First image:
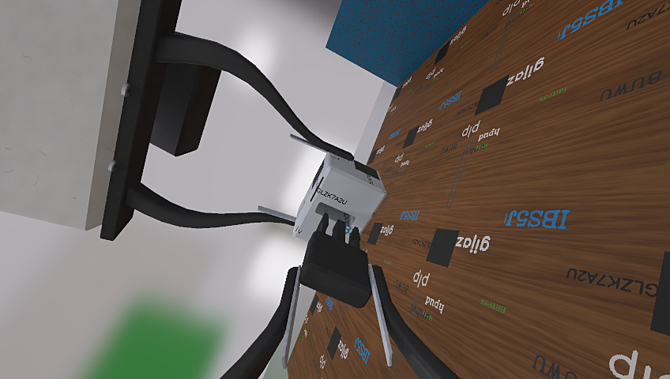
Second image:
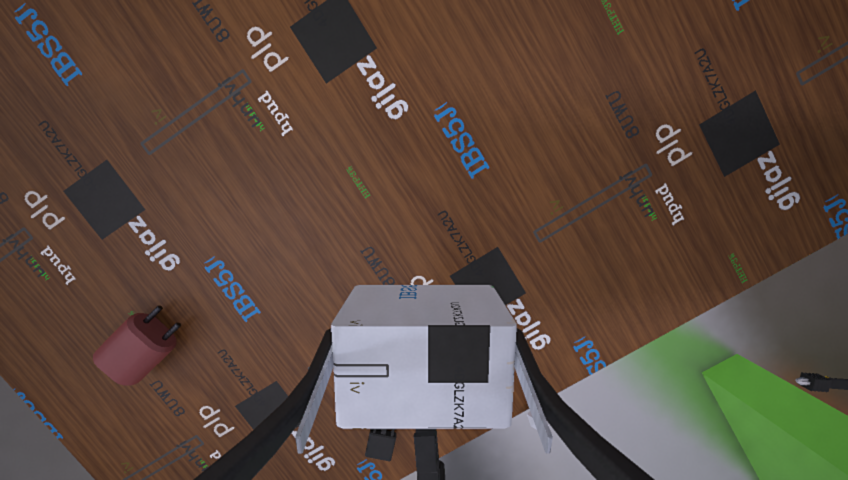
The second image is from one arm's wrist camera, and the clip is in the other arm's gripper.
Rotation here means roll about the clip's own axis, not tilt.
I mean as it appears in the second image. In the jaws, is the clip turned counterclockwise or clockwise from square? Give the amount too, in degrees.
Counterclockwise, 27°
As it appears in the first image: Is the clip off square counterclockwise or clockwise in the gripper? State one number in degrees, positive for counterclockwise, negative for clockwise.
-27
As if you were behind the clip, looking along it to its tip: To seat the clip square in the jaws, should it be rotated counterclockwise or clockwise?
Counterclockwise
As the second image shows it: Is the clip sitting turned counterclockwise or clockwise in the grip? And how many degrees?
Counterclockwise, 27°
